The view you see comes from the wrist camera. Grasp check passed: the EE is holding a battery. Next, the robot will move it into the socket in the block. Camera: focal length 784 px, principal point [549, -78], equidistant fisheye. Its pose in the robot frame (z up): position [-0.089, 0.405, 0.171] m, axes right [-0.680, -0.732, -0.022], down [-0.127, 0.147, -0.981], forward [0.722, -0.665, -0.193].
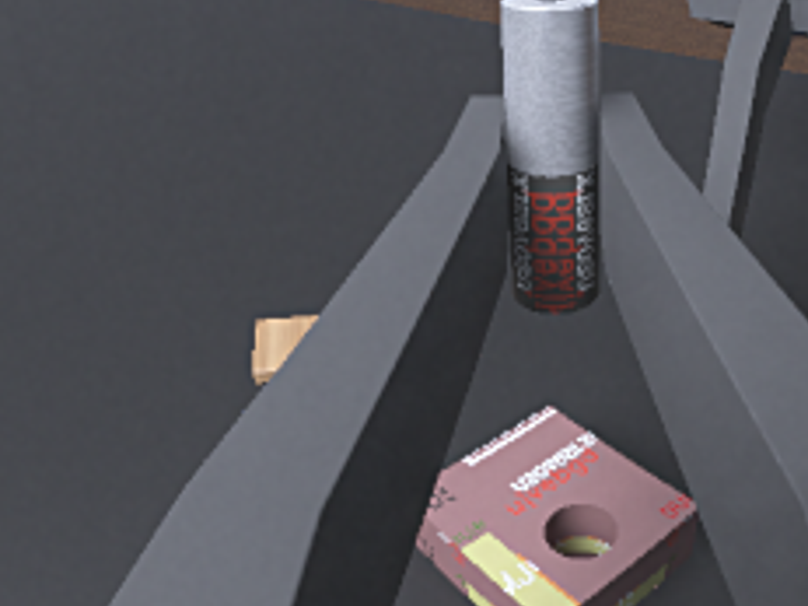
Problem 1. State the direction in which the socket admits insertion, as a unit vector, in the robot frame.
[0.00, 0.00, -1.00]
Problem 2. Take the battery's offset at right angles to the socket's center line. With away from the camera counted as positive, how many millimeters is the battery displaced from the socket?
3 mm
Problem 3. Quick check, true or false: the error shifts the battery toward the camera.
False
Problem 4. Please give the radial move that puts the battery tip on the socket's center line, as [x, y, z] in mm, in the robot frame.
[-5.2, -0.7, 0.0]
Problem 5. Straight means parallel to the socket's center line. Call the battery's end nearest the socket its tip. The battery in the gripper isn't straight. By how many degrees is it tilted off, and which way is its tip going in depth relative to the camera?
6°, tip toward the camera
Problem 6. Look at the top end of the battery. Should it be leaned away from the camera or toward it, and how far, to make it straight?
Toward the camera, 6 degrees
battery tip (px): [556, 292]
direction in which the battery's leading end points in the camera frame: [0.02, 1.00, 0.10]
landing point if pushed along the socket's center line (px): [561, 519]
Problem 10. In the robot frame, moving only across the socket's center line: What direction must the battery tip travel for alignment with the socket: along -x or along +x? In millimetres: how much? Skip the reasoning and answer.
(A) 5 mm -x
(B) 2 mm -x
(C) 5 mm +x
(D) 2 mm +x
A
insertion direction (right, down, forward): [0.02, 0.98, 0.19]
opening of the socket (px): [580, 530]
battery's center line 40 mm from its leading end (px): [551, 64]
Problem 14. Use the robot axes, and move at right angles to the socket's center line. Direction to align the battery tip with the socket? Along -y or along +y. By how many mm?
-y, 1 mm
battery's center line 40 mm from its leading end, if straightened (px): [551, 72]
